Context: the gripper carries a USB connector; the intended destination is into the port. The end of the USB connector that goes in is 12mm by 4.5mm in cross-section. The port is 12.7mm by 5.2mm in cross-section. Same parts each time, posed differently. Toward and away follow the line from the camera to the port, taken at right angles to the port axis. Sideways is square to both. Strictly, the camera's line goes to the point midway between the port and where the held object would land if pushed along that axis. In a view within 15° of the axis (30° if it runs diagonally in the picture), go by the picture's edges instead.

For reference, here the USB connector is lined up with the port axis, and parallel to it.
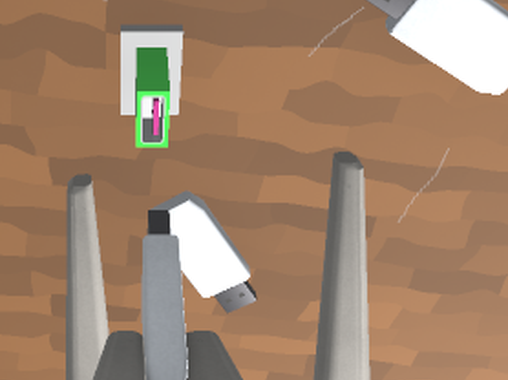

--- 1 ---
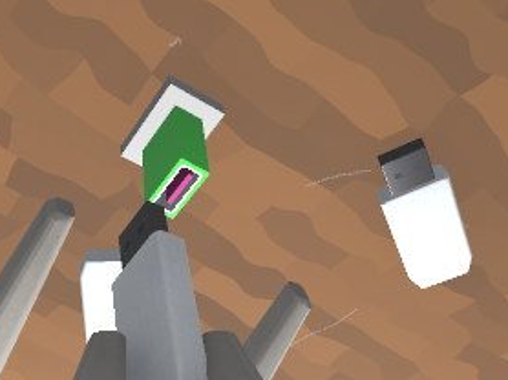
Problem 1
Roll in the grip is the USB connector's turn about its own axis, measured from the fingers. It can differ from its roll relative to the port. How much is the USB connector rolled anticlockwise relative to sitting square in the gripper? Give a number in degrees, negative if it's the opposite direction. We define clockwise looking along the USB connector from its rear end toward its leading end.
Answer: -31
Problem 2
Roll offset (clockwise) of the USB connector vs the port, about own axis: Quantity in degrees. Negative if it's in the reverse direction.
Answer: -1
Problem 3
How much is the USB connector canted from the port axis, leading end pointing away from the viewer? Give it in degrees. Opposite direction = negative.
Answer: -5
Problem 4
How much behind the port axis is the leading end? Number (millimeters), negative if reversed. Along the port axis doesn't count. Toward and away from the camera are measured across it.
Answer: -9.4
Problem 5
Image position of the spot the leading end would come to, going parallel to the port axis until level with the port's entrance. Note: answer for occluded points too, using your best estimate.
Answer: (138, 159)

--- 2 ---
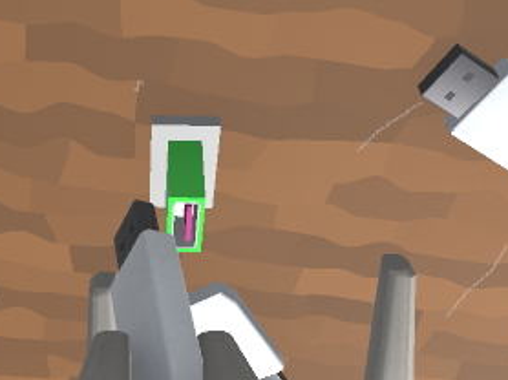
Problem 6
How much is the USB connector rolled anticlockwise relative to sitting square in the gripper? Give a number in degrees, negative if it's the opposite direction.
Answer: -23
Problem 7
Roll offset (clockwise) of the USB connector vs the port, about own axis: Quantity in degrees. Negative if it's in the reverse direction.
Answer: 22
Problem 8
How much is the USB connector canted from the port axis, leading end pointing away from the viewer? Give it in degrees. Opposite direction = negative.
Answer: -6
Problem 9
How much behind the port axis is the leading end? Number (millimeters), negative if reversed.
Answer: -10.3
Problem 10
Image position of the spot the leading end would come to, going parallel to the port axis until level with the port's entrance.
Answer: (134, 189)

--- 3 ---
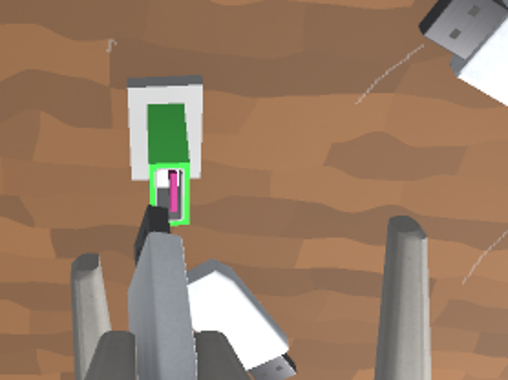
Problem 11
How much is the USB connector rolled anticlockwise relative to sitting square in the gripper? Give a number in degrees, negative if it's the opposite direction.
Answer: -14
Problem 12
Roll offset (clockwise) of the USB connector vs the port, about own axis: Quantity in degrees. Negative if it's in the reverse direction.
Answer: 16
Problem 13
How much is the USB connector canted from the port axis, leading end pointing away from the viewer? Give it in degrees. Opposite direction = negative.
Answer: -3
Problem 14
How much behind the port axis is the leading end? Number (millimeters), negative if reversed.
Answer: 6.4
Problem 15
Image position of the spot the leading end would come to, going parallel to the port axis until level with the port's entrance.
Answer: (150, 221)

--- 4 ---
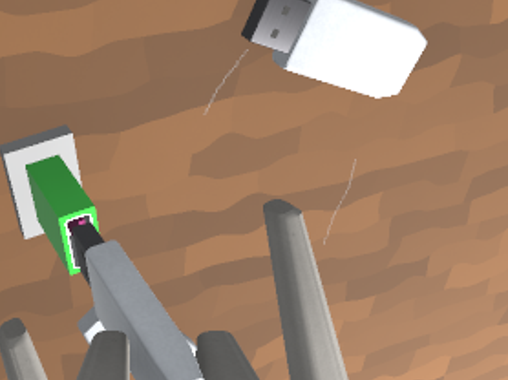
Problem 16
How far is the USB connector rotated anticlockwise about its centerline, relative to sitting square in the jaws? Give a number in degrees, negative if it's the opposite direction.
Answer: 7
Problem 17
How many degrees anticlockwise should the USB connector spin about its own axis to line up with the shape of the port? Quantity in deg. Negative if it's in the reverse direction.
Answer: 0
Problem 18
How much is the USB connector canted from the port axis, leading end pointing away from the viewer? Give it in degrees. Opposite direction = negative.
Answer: 0
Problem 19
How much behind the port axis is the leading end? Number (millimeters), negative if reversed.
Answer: -0.1
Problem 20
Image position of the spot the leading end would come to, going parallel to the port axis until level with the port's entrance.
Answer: (82, 241)
